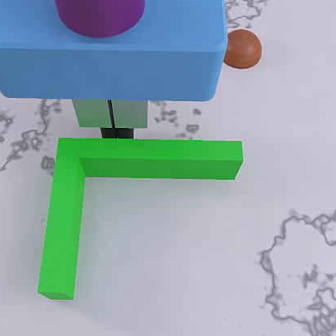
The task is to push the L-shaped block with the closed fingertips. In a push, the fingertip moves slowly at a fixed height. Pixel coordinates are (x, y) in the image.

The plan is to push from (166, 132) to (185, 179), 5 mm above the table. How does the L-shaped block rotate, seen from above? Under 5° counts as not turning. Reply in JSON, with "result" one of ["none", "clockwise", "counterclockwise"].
{"result": "clockwise"}
